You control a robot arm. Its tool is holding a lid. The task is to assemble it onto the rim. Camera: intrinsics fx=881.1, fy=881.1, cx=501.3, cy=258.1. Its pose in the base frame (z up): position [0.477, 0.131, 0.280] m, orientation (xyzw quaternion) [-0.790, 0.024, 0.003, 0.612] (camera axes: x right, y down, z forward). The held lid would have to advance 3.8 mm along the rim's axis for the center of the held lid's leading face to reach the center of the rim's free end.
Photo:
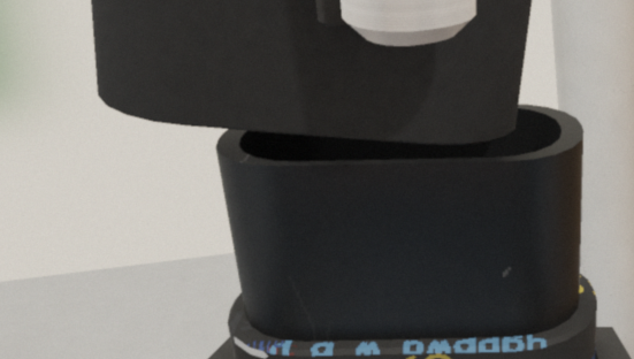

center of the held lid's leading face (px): (316,104)
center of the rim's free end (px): (401,132)
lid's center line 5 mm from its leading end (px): (318,65)
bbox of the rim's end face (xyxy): [216, 103, 583, 165]
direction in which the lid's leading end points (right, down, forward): [-0.12, 0.90, 0.42]
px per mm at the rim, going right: 7.7
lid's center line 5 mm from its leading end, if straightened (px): (312,65)
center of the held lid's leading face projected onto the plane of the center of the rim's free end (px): (320,132)
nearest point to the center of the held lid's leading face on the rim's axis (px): (399,103)
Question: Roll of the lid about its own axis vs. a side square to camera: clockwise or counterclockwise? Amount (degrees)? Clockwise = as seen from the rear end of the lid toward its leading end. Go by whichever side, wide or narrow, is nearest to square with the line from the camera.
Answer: clockwise, 3°
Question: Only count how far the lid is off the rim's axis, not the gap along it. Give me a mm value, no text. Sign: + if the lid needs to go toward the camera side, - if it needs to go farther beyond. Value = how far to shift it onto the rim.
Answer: 2.2
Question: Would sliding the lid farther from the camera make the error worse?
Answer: Yes
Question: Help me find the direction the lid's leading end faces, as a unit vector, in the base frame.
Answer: [-0.15, 0.18, -0.97]
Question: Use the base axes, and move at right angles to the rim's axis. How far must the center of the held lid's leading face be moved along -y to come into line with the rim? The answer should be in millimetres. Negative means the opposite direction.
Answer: +0.8
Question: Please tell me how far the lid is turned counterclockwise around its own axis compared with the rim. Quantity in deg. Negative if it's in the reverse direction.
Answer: +7
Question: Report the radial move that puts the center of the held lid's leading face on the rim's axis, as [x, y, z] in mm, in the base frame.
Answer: [10.7, -0.8, -0.2]
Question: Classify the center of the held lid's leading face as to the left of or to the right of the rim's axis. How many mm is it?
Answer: left, 10.5 mm
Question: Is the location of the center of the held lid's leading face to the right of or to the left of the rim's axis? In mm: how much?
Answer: left, 10.5 mm
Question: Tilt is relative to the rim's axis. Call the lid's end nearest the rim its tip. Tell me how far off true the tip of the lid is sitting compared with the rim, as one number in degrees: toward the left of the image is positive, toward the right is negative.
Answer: 8°
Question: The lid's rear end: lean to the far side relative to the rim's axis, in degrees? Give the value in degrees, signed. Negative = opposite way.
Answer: +1
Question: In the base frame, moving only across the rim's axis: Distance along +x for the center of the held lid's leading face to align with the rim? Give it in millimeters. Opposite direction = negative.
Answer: +10.7
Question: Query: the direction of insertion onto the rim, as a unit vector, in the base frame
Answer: [-0.01, 0.23, -0.97]
